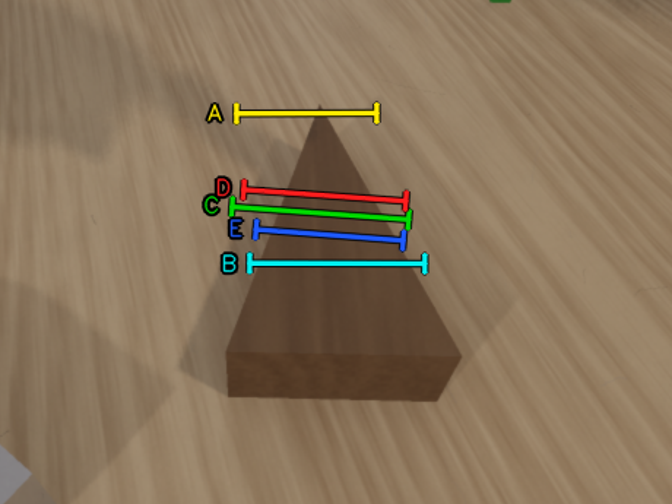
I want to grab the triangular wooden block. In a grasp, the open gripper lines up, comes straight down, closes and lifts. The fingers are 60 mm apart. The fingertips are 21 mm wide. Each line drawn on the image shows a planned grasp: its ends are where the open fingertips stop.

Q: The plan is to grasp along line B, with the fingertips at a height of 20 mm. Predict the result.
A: It's held firmly, and lifts cleanly.
